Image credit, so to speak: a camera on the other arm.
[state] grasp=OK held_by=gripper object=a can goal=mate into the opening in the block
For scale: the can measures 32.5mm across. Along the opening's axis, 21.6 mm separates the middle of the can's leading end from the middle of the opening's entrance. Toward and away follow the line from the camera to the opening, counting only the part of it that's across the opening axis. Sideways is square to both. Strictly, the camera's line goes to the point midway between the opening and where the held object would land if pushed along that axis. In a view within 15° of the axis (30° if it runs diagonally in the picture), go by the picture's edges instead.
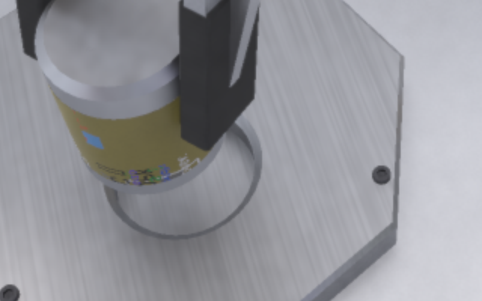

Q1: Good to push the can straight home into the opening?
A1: No. Shift the can 4.0 mm to the right and 1.5 mm away from the viewer. Then slide it straight in.

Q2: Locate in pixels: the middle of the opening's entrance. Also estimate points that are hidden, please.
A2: (182, 164)

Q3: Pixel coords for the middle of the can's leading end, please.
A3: (154, 131)

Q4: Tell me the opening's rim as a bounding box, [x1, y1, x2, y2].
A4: [111, 102, 253, 231]

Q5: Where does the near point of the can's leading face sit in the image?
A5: (169, 186)

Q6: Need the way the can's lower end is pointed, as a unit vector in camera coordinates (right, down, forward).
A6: [0.00, 0.63, 0.78]

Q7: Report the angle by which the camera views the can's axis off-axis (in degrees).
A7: 31 deg

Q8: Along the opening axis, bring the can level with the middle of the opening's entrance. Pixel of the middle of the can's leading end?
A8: (167, 175)

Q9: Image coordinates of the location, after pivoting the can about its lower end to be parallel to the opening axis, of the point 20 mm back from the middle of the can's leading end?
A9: (140, 84)
